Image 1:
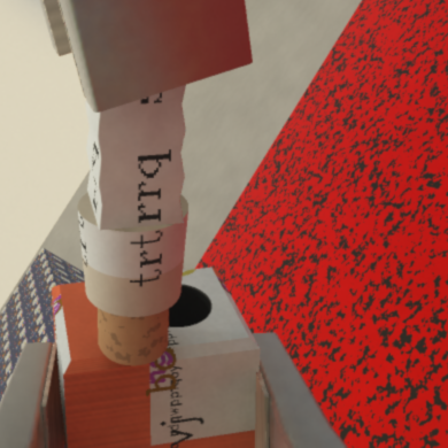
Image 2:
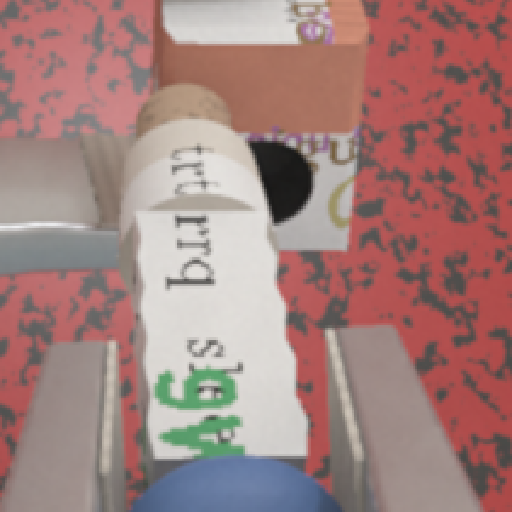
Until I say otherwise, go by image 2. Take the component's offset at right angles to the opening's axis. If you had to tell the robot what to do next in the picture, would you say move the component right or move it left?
I'd say move it right.
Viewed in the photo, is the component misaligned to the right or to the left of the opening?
Left
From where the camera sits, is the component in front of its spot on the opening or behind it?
in front
